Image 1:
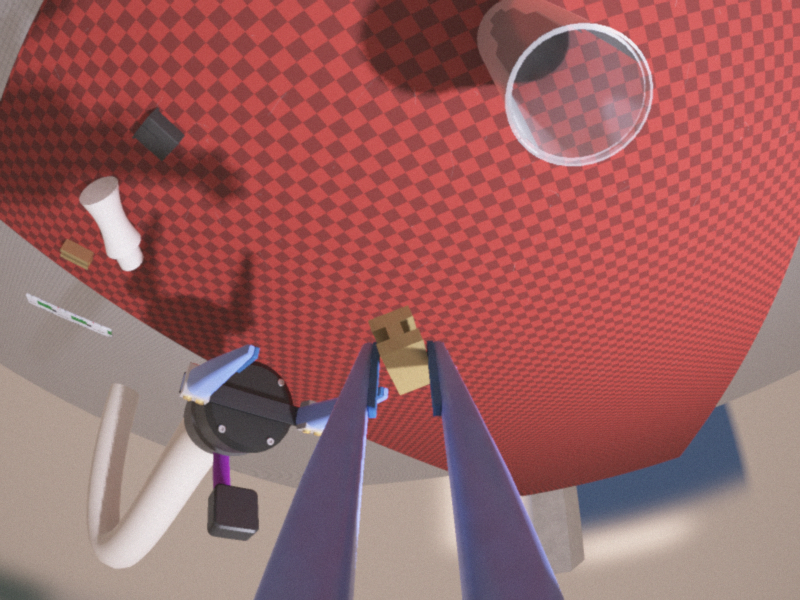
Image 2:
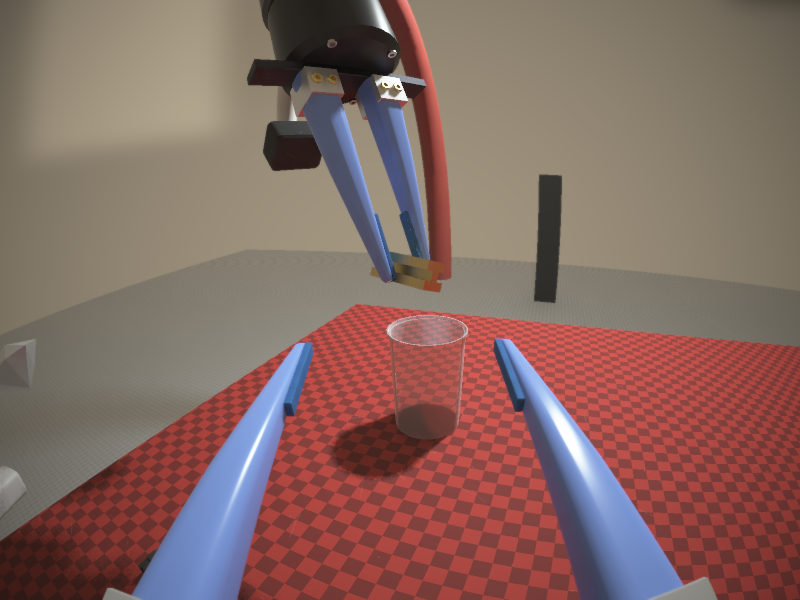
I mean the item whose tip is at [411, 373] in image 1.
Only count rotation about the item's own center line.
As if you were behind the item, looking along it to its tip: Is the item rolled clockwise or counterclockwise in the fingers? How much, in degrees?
counterclockwise, 18°
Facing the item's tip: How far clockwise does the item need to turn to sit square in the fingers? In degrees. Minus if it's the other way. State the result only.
-18
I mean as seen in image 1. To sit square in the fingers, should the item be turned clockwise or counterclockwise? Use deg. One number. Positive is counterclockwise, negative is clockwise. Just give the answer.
-18
